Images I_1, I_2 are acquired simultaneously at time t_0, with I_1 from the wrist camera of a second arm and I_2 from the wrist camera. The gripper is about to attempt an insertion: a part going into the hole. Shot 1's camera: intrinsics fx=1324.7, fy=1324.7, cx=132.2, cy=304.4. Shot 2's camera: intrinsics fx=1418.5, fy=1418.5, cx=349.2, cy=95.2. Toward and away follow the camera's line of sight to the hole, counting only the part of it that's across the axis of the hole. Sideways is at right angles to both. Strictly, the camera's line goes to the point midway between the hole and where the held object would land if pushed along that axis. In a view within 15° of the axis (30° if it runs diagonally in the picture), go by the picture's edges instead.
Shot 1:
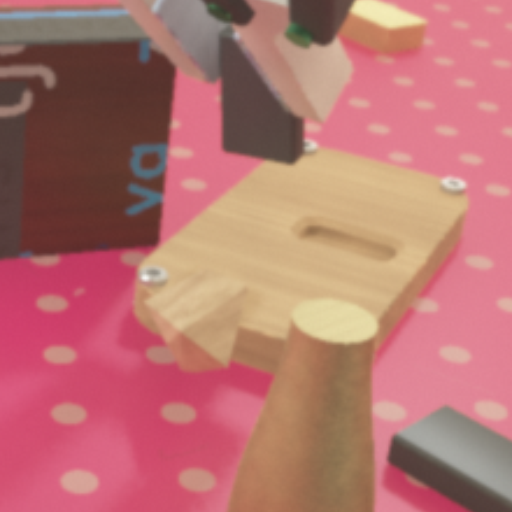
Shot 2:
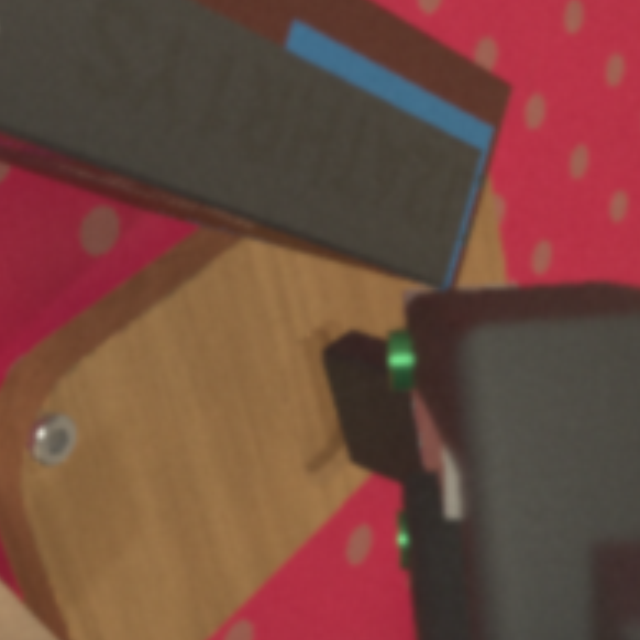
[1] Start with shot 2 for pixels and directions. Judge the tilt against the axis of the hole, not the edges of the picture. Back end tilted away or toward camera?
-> toward
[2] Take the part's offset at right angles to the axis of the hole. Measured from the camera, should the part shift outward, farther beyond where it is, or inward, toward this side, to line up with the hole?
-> Outward
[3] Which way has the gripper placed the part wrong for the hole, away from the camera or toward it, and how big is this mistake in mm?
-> Toward the camera, 21 mm.
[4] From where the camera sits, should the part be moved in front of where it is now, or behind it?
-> behind
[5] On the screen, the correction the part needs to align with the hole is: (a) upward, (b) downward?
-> (b) downward
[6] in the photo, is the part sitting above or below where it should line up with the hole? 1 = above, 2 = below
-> 1
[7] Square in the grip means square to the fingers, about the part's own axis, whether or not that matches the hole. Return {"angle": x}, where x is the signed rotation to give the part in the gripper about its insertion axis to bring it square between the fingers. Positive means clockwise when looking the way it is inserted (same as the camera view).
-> {"angle": 10.6}
